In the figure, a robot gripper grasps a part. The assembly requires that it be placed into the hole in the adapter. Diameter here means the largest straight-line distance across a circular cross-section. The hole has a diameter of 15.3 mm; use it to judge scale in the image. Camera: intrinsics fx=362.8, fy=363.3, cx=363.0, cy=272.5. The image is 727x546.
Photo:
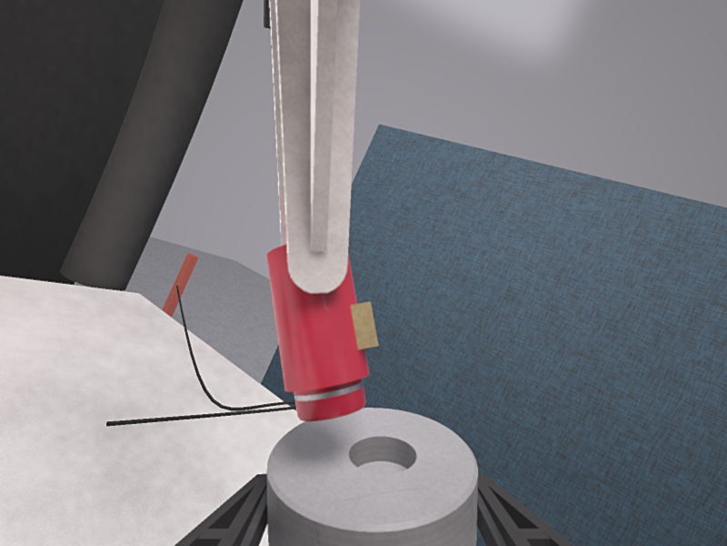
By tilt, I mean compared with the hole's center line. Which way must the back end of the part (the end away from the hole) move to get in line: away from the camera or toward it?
Toward it

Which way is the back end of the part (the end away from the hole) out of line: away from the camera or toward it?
Away from the camera

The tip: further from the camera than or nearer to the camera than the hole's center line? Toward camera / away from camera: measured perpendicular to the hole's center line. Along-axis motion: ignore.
Nearer

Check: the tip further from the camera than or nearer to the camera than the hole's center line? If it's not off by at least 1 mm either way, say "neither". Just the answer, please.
Nearer

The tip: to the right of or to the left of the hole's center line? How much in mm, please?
11.0 mm left
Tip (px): [332, 411]
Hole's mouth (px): [382, 453]
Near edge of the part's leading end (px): [328, 419]
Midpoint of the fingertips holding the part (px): [310, 288]
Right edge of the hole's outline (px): [416, 453]
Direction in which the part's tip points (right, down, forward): [0.18, 0.97, -0.16]
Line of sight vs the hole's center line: 60 deg
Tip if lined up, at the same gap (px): [382, 405]
